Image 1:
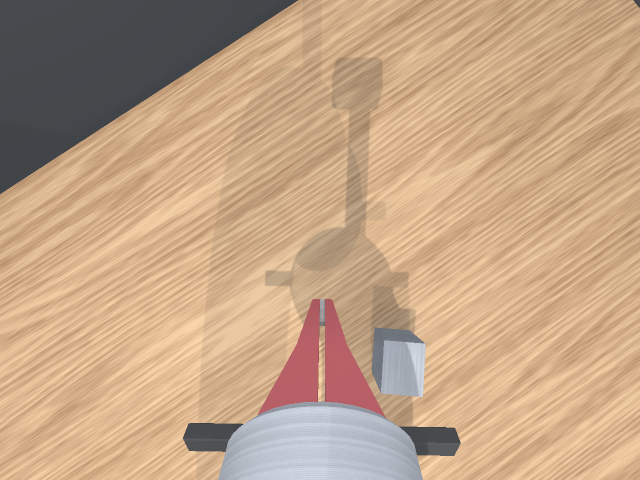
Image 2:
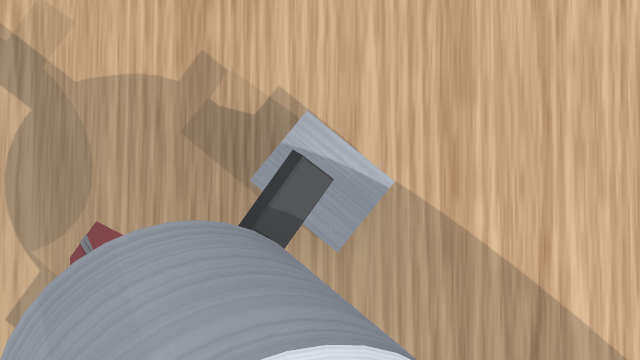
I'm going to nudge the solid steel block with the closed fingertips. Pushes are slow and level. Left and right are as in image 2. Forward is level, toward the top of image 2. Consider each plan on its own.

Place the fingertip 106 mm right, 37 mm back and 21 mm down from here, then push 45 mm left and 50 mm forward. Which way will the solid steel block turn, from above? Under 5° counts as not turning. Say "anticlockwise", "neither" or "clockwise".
clockwise

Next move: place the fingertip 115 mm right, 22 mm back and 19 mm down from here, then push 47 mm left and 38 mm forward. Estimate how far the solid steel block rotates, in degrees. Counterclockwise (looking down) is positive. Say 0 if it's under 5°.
0

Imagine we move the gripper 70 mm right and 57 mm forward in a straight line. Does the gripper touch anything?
No.

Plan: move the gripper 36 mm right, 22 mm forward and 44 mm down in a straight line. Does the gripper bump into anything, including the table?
Yes.

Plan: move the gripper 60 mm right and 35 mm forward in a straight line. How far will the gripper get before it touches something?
All the way

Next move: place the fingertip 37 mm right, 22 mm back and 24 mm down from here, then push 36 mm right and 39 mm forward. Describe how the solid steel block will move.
It slides, and turns counterclockwise by about 60° (seen from above).

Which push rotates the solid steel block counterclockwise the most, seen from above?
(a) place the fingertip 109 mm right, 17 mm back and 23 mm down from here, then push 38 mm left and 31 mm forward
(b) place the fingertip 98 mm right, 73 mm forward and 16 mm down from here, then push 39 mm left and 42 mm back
(b)
